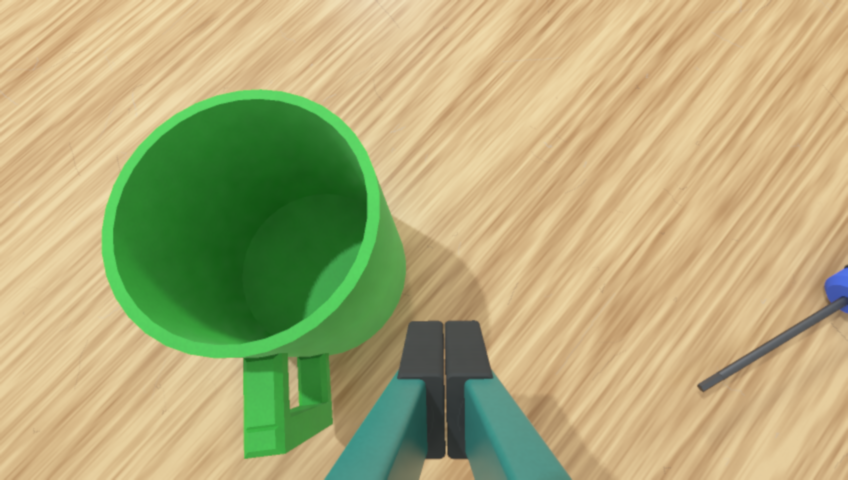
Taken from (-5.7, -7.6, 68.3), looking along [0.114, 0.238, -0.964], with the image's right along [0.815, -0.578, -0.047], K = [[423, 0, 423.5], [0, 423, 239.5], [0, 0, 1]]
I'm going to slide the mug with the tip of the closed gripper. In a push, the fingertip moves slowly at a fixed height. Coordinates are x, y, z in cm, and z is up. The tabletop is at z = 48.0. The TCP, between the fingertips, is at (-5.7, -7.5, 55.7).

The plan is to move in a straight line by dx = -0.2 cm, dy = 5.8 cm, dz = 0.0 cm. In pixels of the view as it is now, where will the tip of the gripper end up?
(332, 203)

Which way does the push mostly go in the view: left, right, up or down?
up

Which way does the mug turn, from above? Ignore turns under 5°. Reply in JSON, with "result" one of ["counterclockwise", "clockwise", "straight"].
{"result": "counterclockwise"}

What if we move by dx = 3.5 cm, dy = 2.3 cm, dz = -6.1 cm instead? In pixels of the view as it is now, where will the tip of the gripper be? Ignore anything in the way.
(477, 262)

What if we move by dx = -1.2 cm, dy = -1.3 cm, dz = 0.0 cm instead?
(437, 416)
